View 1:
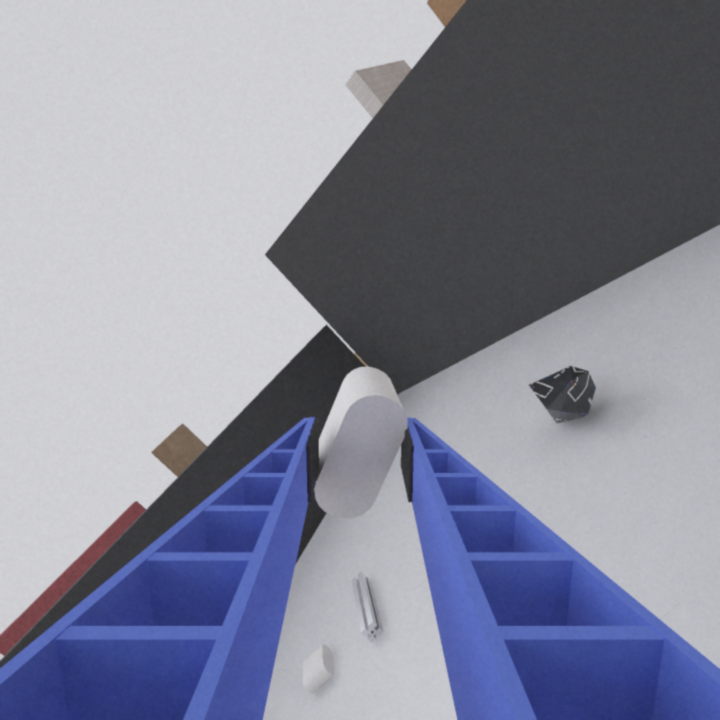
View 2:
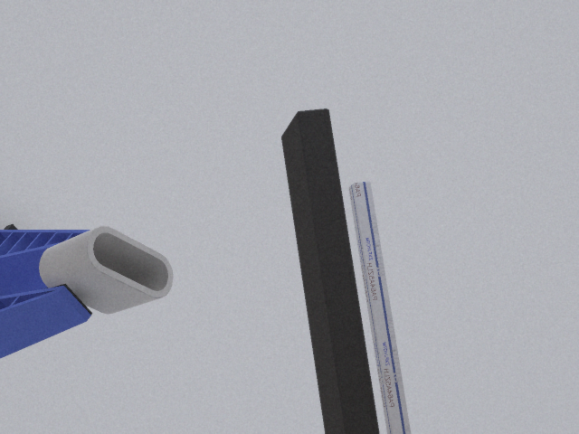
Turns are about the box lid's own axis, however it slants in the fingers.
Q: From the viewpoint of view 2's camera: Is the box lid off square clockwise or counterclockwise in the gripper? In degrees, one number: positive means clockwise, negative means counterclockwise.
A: -22
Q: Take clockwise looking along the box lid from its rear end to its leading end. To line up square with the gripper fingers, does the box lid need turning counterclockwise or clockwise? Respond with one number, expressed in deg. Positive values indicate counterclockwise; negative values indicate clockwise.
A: 22
